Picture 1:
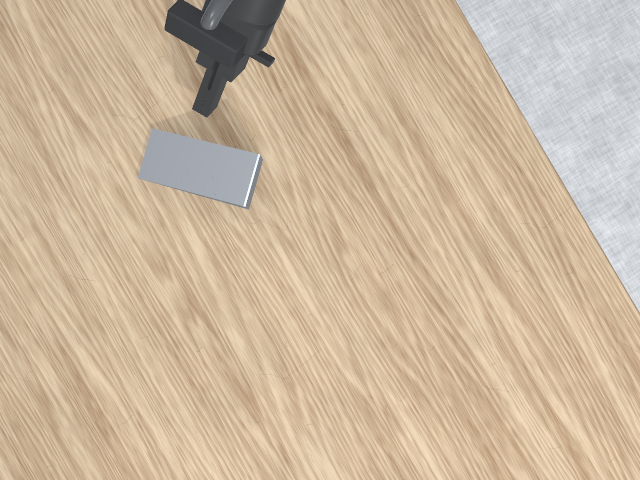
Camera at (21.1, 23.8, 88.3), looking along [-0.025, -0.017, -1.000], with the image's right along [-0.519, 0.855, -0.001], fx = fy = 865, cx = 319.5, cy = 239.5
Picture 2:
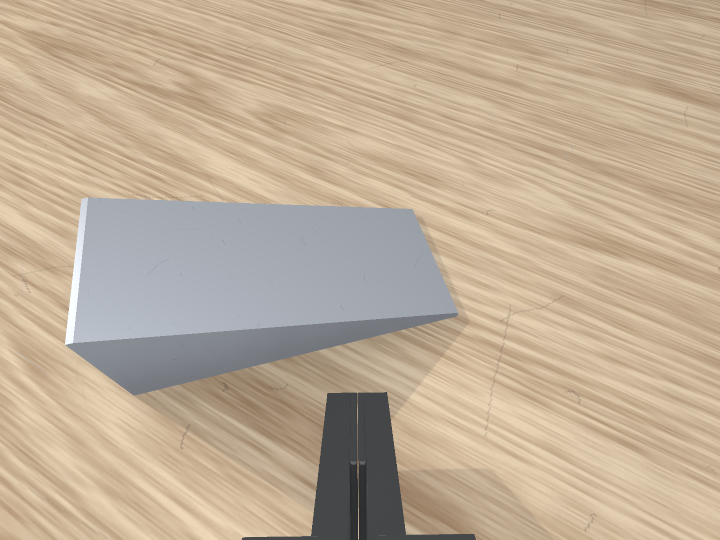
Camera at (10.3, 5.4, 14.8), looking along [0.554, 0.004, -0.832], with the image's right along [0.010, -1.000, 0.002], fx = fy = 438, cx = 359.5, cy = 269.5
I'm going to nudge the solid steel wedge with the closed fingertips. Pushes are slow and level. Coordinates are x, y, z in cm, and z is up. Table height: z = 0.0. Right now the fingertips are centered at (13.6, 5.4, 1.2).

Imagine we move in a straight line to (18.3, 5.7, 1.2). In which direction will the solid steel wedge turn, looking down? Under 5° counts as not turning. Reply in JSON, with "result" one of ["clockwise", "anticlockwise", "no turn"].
{"result": "anticlockwise"}

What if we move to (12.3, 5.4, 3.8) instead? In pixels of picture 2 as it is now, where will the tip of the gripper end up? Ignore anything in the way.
(356, 459)

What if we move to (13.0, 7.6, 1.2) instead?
(284, 449)
